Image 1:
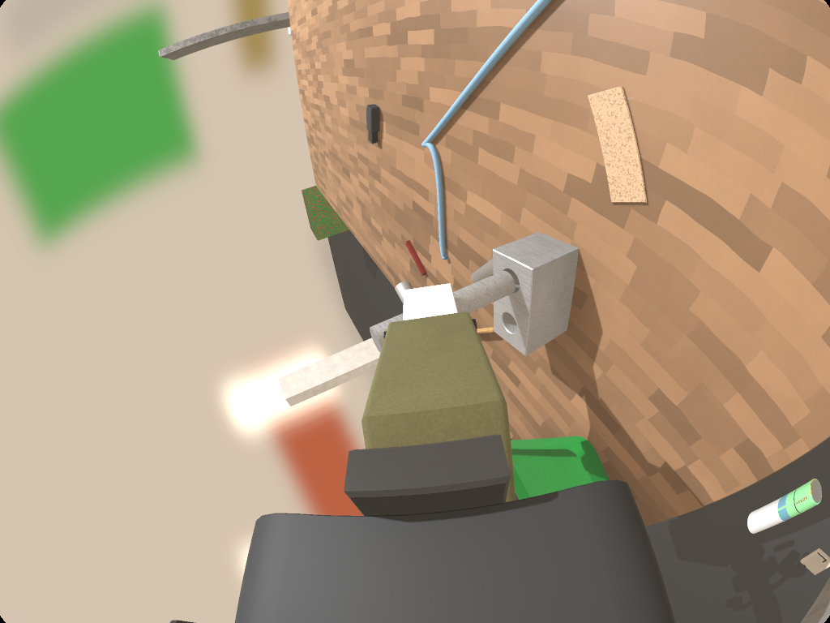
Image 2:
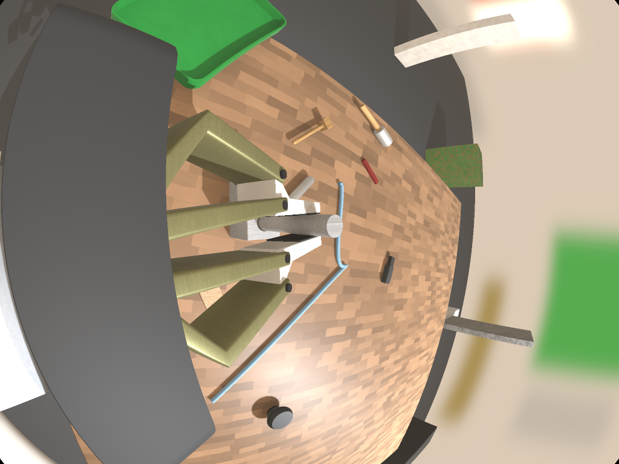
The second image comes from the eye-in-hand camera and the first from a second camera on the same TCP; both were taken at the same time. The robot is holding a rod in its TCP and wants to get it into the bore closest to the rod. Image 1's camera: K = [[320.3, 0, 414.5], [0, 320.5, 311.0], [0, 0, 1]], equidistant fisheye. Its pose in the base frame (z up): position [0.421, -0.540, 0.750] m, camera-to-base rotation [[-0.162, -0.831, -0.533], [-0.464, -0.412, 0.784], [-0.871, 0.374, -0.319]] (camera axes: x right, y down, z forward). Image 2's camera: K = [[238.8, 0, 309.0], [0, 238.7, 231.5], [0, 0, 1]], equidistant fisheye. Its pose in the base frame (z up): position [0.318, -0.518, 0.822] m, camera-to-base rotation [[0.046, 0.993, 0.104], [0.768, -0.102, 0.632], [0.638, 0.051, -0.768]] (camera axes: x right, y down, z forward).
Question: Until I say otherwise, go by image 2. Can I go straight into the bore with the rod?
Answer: Yes. It's lined up and straight, so guide it straight in.
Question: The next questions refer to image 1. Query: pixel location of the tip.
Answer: x=507, y=282
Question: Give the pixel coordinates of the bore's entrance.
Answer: x=510, y=280
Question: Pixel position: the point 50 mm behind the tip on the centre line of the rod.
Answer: x=434, y=314
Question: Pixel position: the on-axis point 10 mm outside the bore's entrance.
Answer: x=497, y=286
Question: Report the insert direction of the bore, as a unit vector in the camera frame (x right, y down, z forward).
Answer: [0.87, -0.37, 0.32]
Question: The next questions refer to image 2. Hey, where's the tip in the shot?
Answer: x=266, y=222
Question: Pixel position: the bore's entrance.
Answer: x=264, y=222
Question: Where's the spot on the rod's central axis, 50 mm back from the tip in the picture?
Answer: x=300, y=224
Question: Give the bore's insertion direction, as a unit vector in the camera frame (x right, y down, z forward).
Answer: [-0.64, -0.05, 0.77]
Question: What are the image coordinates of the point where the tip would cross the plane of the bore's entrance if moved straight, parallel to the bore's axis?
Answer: x=264, y=222
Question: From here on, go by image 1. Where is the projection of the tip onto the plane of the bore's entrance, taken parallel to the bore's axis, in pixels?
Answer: x=510, y=280
